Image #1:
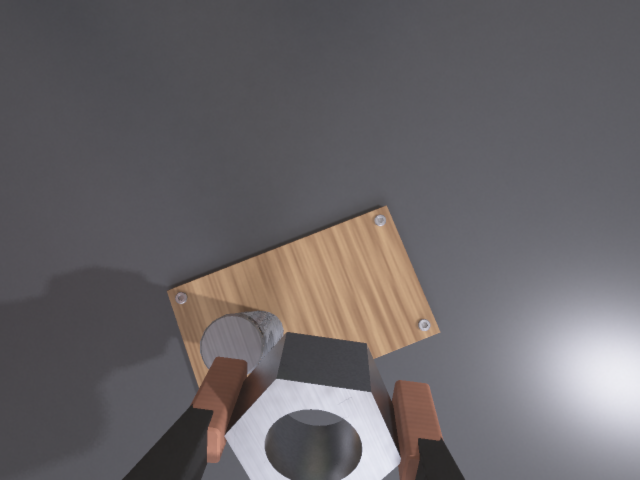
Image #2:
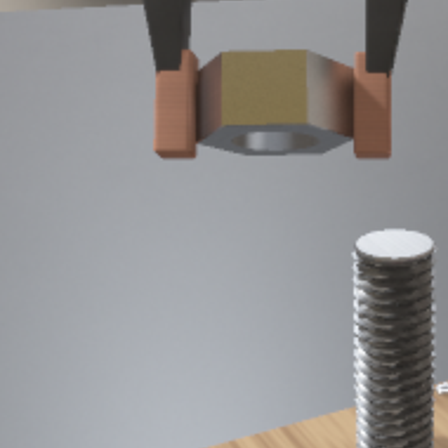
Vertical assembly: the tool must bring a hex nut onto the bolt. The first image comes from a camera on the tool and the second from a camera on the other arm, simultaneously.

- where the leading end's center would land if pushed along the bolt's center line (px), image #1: (319,376)
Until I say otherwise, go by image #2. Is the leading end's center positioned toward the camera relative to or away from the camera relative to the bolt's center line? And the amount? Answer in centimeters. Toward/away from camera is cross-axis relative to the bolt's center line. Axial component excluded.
away, 0.70 cm
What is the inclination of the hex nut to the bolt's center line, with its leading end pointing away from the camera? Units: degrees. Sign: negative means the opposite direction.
-28
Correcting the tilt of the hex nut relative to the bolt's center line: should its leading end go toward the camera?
no
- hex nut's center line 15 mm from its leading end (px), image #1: (313,441)
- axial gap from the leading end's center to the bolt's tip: 2.34 cm
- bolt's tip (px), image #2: (394,243)
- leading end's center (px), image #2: (276,141)
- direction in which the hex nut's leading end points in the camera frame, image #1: [0.05, -0.34, 0.94]
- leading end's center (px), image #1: (317,392)
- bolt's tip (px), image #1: (231,346)
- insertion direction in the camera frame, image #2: [-0.03, 0.94, 0.34]
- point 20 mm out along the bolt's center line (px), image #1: (213,354)
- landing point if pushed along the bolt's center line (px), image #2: (279,235)
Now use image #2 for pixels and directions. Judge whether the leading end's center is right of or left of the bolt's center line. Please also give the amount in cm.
left, 2.71 cm
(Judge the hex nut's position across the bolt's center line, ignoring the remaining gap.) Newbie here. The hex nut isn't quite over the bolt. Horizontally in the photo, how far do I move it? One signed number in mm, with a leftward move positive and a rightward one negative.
-27.1 mm
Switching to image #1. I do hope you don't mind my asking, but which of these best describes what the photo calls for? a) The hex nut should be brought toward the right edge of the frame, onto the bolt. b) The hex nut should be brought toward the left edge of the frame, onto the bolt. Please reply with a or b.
b
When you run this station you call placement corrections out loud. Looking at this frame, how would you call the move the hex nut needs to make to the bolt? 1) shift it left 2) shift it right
1
